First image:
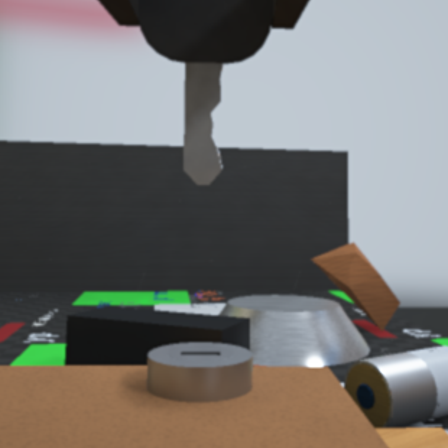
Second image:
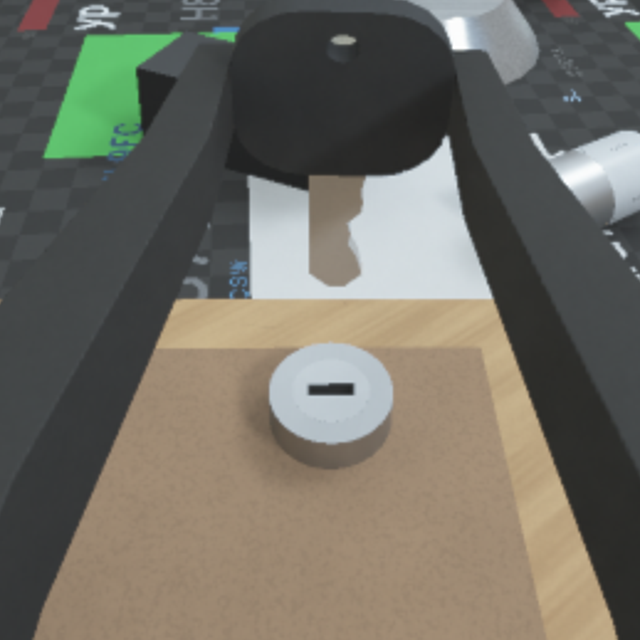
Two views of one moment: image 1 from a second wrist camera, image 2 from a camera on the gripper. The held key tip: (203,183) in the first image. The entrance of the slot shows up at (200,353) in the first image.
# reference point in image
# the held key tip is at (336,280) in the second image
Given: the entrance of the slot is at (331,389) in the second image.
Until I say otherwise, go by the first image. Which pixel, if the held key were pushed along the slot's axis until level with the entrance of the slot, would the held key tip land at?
(198,367)
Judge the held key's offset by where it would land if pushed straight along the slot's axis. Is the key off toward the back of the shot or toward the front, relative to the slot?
Toward the front
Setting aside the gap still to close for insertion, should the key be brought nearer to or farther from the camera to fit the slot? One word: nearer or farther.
farther
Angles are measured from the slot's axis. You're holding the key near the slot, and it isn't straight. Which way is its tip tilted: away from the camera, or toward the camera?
away
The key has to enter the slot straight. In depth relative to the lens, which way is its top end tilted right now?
Toward the lens
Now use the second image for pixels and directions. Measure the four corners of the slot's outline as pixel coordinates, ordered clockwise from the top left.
(307,383), (354,383), (355,395), (307,396)
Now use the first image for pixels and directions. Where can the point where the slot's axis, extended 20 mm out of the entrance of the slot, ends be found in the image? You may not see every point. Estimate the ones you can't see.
(203,259)
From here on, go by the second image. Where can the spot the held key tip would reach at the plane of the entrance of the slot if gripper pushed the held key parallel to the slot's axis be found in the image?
(331,443)
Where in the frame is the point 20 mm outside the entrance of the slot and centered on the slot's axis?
(333,306)
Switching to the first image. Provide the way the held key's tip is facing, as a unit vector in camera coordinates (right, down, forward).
[-0.02, 1.00, 0.07]
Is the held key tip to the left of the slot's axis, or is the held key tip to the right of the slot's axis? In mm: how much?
0 mm
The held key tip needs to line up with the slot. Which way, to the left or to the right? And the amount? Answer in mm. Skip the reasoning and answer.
0 mm
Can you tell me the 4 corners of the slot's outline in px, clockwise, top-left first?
(181,352), (220,352), (220,355), (180,355)
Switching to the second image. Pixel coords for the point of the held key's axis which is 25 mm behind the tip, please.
(339,164)
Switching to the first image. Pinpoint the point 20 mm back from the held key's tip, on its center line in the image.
(205,86)
